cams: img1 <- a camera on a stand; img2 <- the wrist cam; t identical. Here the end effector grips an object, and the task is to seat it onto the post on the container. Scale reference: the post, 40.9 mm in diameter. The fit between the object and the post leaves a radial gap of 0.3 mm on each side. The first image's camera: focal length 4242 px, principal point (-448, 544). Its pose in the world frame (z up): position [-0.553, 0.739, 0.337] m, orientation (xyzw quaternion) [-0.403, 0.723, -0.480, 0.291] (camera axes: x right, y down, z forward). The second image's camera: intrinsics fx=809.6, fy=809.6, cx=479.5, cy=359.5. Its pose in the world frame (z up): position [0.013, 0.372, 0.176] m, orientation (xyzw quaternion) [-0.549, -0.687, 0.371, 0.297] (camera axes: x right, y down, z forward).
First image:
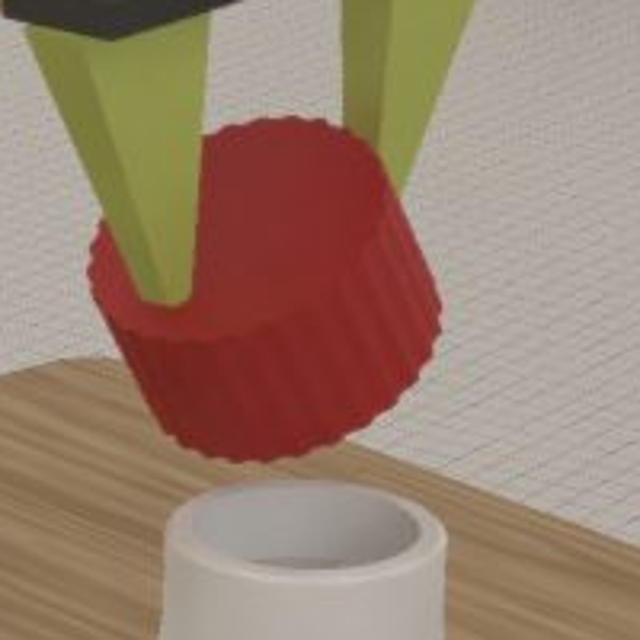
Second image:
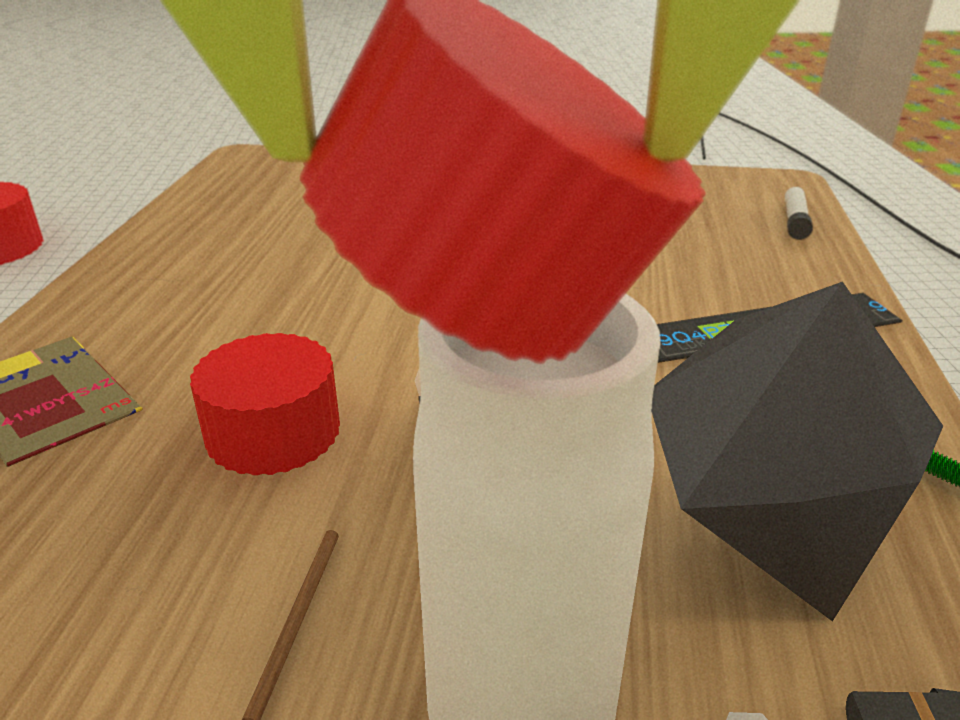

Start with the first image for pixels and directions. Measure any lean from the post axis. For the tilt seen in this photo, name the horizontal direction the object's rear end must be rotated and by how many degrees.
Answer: Right, 20°
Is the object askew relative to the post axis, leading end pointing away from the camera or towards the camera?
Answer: away
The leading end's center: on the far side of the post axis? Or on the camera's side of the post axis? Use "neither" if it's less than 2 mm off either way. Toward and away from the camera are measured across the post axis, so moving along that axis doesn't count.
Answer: far side
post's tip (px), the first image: (305, 527)
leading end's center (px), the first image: (293, 348)
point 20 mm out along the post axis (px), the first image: (309, 399)
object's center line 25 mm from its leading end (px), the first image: (237, 232)
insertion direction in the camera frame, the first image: [0.03, 0.93, 0.37]
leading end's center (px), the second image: (452, 245)
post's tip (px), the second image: (538, 323)
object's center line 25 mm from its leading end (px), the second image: (553, 94)
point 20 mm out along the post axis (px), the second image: (543, 213)
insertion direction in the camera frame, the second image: [0.00, 0.84, 0.55]
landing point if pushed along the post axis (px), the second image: (454, 369)
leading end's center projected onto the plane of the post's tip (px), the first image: (288, 479)
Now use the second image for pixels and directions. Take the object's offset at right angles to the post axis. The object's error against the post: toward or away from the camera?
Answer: Toward
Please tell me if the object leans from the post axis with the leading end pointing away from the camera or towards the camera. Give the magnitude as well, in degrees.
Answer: away, 1°
